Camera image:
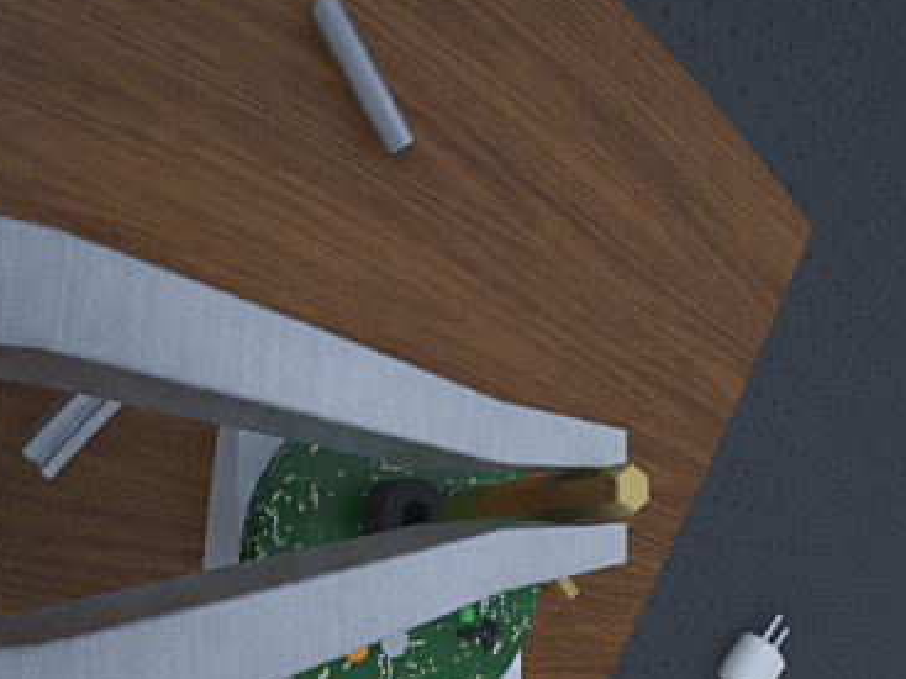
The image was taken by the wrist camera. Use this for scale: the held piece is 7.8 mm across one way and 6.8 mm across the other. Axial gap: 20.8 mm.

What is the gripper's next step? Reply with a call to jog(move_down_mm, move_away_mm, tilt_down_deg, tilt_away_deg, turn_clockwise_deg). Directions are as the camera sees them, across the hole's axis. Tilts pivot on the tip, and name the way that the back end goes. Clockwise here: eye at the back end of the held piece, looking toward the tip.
jog(1.2, 4.4, 3, 6, 0)
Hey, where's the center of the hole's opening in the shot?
(416, 517)
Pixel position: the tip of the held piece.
(456, 511)
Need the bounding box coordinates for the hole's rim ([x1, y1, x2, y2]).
[403, 499, 430, 535]
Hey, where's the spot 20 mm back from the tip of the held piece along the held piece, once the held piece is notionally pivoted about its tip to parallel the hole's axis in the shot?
(524, 510)
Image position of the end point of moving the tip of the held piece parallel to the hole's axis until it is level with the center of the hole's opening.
(400, 512)
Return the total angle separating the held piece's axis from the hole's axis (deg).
7
